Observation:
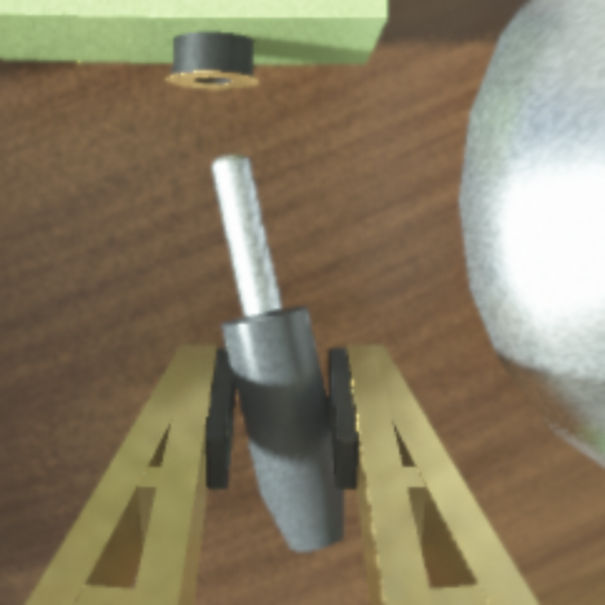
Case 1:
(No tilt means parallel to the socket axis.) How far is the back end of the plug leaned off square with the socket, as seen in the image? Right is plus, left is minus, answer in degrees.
12°
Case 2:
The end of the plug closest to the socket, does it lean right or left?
It leans left.
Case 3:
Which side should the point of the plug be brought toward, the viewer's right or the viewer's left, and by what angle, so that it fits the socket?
The viewer's right, 12°
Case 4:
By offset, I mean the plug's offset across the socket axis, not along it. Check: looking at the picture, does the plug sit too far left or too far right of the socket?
Too far right
